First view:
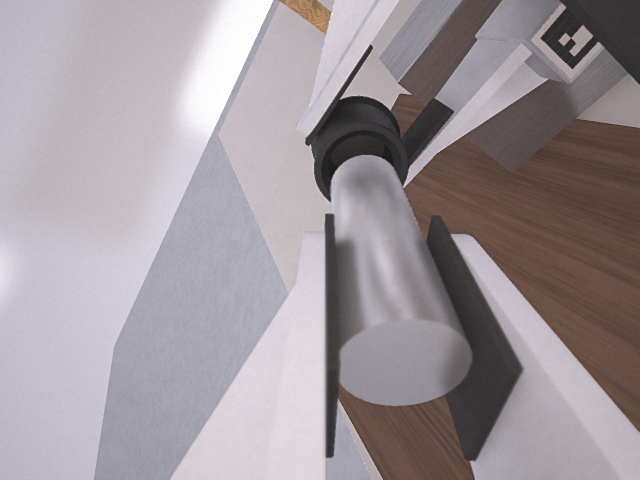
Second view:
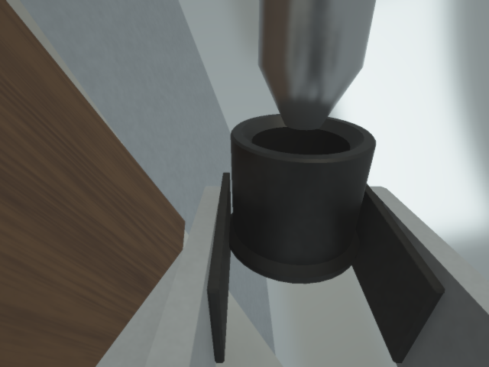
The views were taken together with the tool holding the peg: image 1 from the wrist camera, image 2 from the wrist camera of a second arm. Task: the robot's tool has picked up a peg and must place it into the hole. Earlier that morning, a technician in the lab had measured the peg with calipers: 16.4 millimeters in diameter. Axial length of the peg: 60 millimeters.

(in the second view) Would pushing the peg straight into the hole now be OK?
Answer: Yes. It's lined up and straight, so slide it straight in.
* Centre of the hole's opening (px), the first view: (361, 170)
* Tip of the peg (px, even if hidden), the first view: (361, 171)
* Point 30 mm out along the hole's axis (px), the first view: (373, 229)
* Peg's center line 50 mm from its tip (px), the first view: (389, 305)
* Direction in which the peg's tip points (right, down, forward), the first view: [0.01, -0.55, 0.83]
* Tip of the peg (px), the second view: (302, 124)
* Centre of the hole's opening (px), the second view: (300, 131)
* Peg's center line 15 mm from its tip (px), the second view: (312, 27)
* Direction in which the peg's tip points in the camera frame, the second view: [0.00, 0.87, 0.49]
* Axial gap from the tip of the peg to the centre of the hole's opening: 1 mm
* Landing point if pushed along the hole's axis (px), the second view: (301, 131)
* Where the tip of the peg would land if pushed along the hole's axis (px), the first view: (360, 169)
